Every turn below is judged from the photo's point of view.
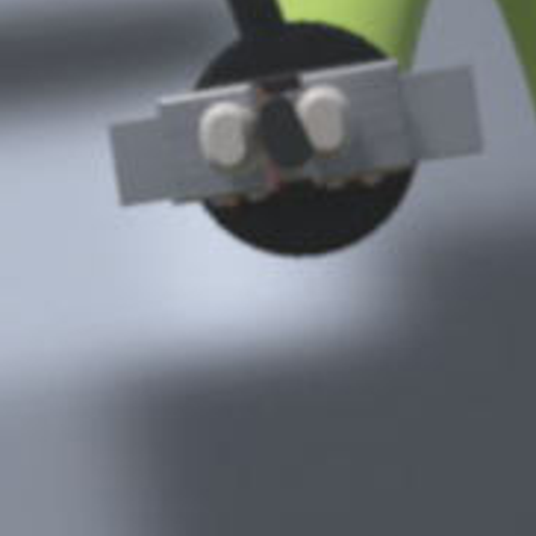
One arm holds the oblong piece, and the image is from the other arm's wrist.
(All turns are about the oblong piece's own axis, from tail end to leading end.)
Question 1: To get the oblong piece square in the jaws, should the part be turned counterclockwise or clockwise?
Clockwise
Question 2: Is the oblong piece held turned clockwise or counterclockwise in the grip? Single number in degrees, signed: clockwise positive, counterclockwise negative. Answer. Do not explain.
-16
